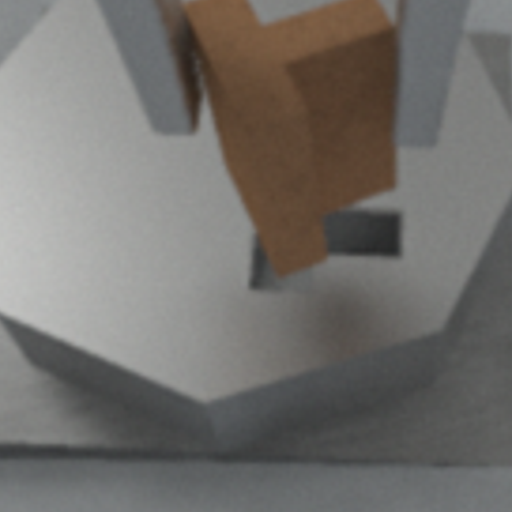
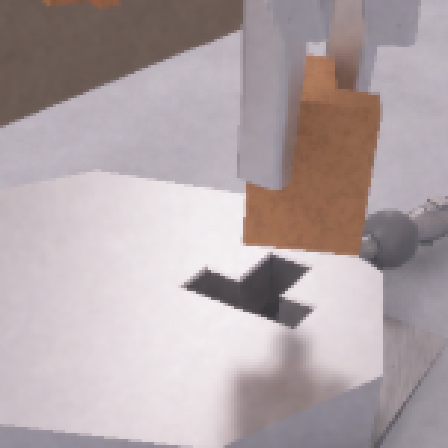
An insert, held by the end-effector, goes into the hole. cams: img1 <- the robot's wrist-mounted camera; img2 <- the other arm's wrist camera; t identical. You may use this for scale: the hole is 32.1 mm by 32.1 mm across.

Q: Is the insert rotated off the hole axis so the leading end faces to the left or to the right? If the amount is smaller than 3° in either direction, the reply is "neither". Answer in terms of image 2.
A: neither
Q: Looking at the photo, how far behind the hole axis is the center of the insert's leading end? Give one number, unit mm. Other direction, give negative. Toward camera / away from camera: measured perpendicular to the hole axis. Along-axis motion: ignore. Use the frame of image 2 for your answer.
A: -3.1
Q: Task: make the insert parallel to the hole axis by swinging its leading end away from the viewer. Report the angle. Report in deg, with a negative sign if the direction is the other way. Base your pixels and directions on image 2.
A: -2
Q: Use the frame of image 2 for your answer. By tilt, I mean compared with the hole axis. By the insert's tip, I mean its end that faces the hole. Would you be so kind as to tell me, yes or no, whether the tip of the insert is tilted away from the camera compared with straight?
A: Yes
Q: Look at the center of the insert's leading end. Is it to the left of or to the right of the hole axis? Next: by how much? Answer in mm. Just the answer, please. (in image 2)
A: Right, 7.1 mm
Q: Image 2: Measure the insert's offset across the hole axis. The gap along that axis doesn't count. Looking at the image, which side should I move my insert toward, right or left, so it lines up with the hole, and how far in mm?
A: Left, 7.1 mm
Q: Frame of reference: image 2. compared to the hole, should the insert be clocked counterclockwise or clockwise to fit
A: clockwise
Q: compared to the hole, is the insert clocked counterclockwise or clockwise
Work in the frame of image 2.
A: counterclockwise
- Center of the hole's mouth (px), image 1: (327, 229)
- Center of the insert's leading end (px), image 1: (320, 196)
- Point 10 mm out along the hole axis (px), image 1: (325, 200)
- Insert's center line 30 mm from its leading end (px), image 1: (304, 80)
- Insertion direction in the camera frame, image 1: [-0.03, 0.40, 0.92]
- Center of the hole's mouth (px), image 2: (266, 281)
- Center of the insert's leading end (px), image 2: (300, 222)
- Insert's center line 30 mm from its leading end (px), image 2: (313, 114)
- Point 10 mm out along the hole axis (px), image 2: (269, 249)
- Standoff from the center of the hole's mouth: 21.1 mm
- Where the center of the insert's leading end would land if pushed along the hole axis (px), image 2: (291, 291)
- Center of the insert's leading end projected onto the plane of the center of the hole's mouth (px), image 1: (324, 258)
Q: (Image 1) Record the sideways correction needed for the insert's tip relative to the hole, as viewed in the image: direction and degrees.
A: Left, 2°
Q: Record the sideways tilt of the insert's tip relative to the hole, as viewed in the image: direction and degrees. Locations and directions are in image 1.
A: Right, 2°
